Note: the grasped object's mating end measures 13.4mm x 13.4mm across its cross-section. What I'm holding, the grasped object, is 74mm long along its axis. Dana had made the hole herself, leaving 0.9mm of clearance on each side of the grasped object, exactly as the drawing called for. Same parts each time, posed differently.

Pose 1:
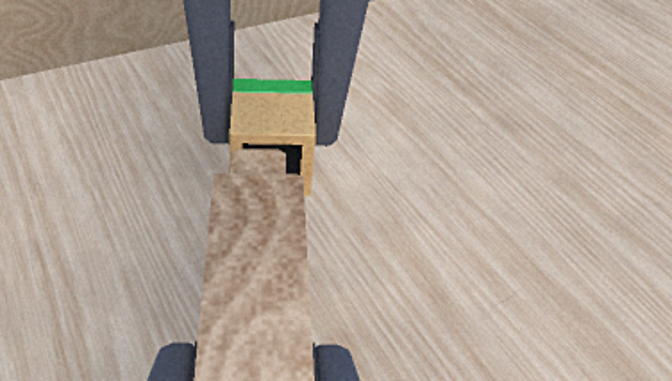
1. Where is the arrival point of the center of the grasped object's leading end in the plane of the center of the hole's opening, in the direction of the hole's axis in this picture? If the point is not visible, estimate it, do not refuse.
x=258, y=163

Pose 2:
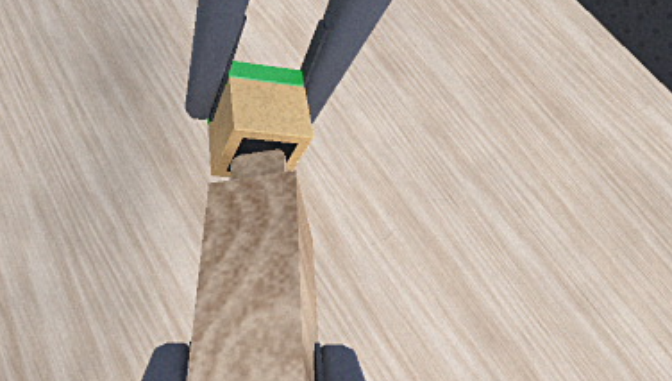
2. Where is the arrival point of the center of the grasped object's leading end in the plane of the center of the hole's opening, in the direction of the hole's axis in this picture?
x=261, y=152

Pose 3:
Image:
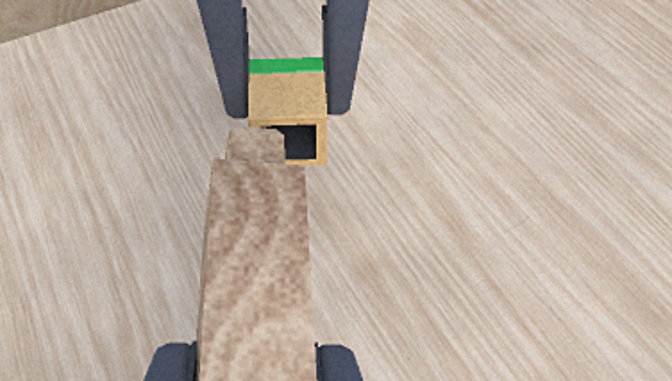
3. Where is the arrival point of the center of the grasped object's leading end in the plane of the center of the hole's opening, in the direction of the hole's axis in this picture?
x=254, y=101

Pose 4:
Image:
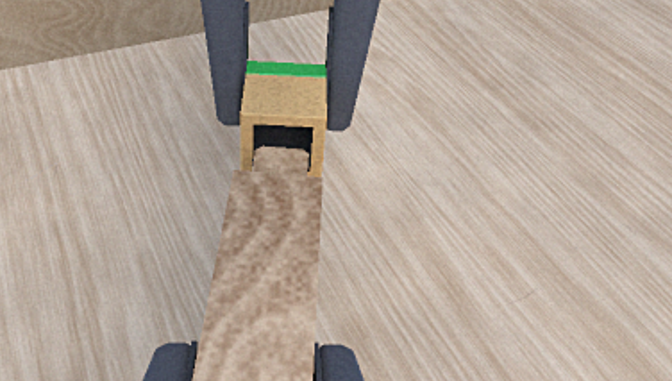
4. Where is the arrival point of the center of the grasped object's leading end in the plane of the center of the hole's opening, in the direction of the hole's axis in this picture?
x=282, y=155

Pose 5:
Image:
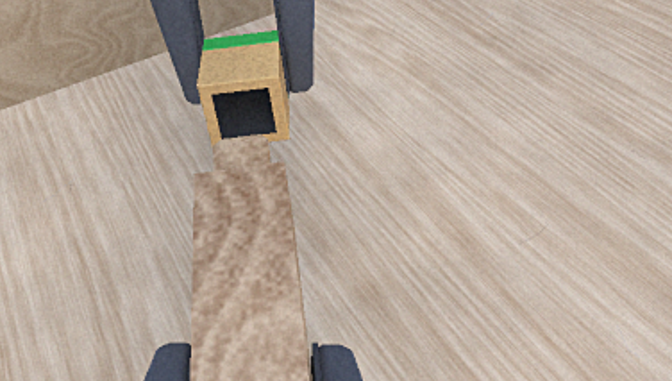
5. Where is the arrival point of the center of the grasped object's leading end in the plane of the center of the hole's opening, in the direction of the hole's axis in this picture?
x=245, y=119

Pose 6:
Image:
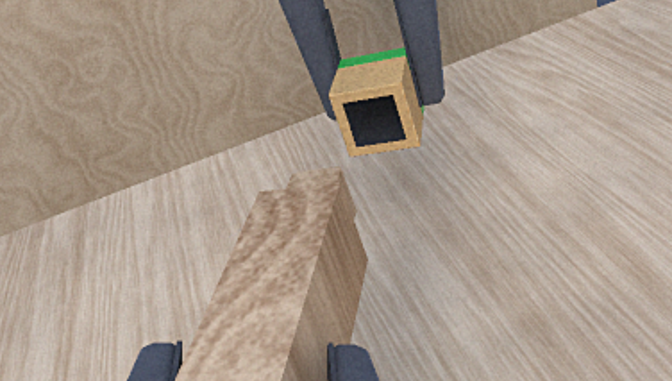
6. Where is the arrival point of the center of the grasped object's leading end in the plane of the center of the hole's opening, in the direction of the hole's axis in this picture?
x=343, y=126

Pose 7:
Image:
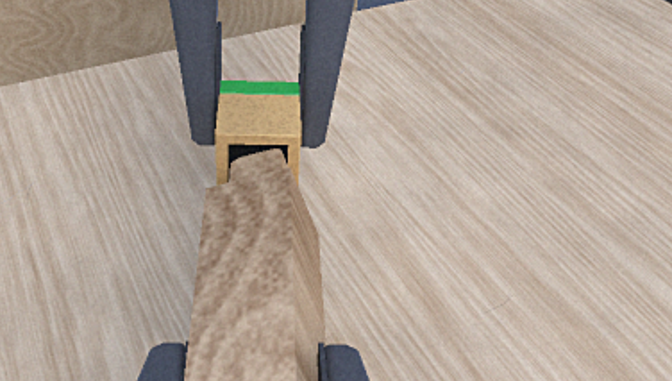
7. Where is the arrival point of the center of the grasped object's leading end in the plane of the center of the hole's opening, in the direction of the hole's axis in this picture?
x=264, y=166

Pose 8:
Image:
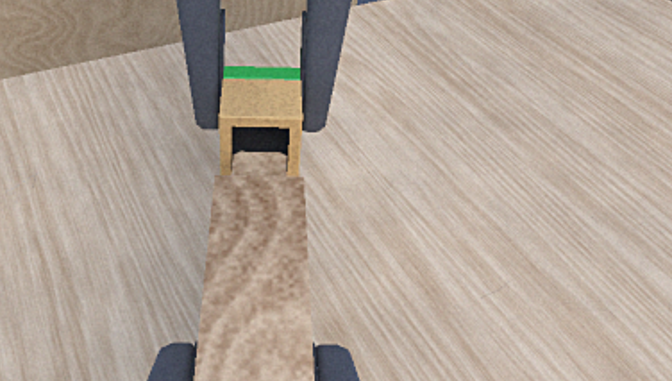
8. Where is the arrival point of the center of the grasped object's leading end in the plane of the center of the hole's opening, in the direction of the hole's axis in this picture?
x=260, y=149
